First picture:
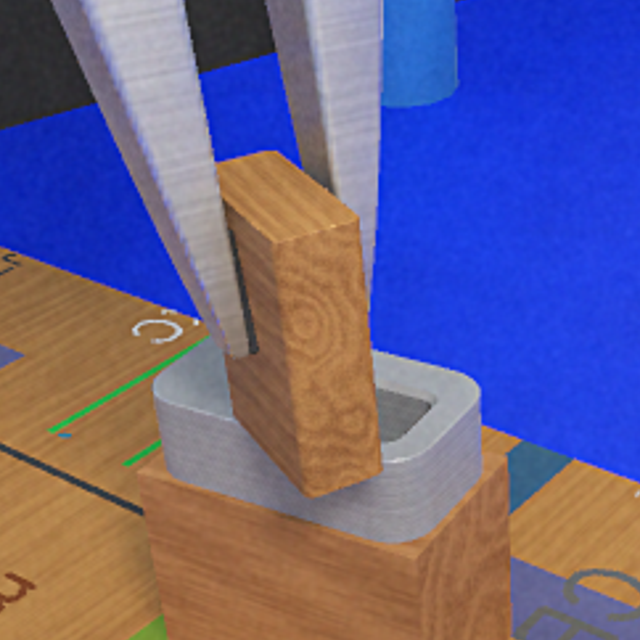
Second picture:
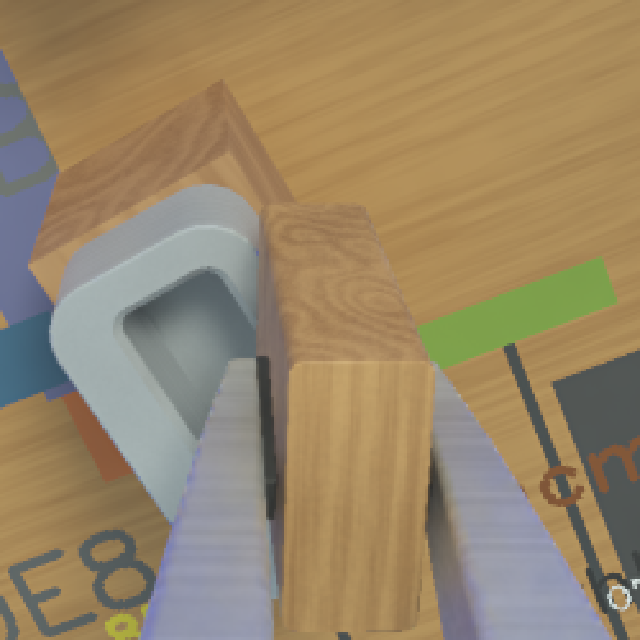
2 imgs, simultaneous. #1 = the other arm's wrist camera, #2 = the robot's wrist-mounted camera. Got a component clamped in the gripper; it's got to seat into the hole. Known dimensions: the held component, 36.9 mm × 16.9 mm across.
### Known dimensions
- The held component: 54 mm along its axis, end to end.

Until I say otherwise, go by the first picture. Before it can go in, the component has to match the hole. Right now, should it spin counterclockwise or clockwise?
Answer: counterclockwise
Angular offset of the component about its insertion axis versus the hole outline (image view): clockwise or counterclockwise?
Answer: clockwise
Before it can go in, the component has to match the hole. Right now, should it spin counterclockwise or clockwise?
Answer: counterclockwise
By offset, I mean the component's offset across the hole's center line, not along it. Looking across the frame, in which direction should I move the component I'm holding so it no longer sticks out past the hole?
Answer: To the right.
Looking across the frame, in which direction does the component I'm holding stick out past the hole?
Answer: To the left.
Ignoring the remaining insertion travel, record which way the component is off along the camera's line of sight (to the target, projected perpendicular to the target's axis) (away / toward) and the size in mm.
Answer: Toward, 18.6 mm
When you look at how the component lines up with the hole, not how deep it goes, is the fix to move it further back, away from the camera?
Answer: Yes
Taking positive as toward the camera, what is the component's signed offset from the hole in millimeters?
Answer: +18.6 mm
